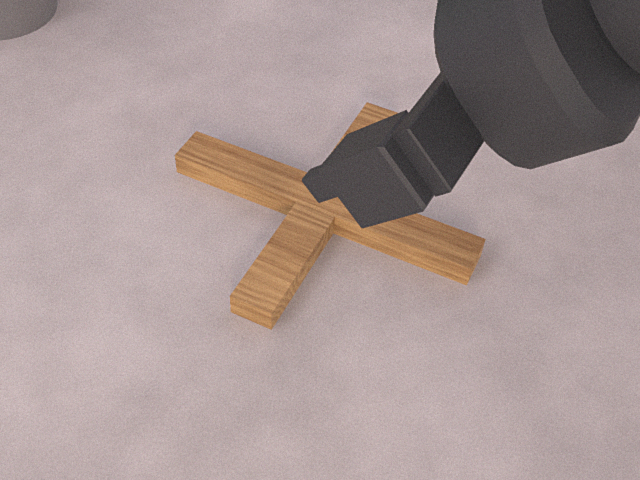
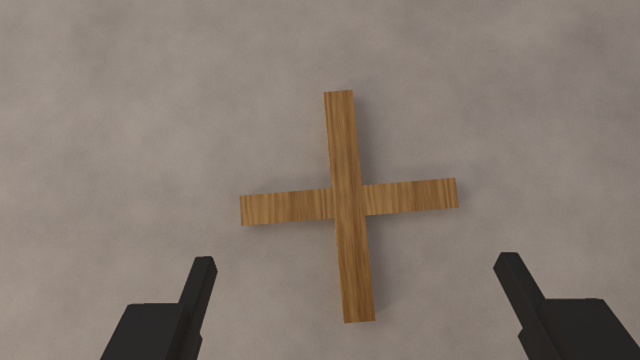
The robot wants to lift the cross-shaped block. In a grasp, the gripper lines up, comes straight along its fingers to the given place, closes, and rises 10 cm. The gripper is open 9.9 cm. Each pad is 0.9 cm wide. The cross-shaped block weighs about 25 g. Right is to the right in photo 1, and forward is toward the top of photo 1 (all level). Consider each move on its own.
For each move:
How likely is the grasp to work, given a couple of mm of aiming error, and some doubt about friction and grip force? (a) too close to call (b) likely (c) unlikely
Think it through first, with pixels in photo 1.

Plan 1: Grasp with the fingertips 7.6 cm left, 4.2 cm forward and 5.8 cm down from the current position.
Open fingertips: (114, 203) and (254, 67)
Their height above the table: 1.9 cm
Way in: clear.
Between the pads: nothing. They close 0.8 cm short of it.
Answer: c

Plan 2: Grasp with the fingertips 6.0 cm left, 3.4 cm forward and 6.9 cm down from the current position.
Open fingertips: (157, 238) and (290, 98)
Their height above the table: 0.8 cm
Way in: clear.
The fingers overlap it by 0.7 cm from their tips.
Width at the pads: 1.7 cm
Once gripped, the pads press on it about 5° from head-on.
Weight: about 25 g
Center of mass: (324, 204)
The pads can hold that.
Answer: b

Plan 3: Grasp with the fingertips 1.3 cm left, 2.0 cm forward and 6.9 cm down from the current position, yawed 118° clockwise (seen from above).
Open fingertips: (279, 121) and (411, 272)
Their height above the table: 0.7 cm
Way in: clear.
The fingers overlap it by 0.8 cm from their tips.
They meet a corner or a slope.
That's too steep for friction to hold.
Answer: c

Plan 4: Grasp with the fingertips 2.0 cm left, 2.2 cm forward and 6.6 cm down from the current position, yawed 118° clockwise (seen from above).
Open fingertips: (263, 111) and (392, 260)
Their height above the table: 1.1 cm
Way in: clear.
The fingers overlap it by 0.3 cm from their tips.
They meet a corner or a slope.
That's too steep for friction to hold.
Answer: c

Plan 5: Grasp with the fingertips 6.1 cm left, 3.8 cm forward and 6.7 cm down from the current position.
Open fingertips: (155, 228) and (287, 90)
Their height above the table: 1.0 cm
Way in: clear.
The fingers overlap it by 0.5 cm from their tips.
Width at the pads: 1.7 cm
Once gripped, the pads press on it head-on.
Weight: about 25 g
Center of mass: (324, 204)
The pads can hold that.
Answer: b

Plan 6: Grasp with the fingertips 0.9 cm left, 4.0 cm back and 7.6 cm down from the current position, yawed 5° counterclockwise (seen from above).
Open fingertips: (295, 429) and (401, 231)
Their height above the table: 0.1 cm
Way in: a finger hits the cross-shaped block at (440, 222).
Answer: c

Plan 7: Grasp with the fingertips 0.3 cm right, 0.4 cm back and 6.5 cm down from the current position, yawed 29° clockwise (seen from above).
Open fingertips: (271, 279) and (481, 186)
Their height above the table: 1.2 cm
Way in: a finger hits the cross-shaped block at (276, 292).
Answer: c
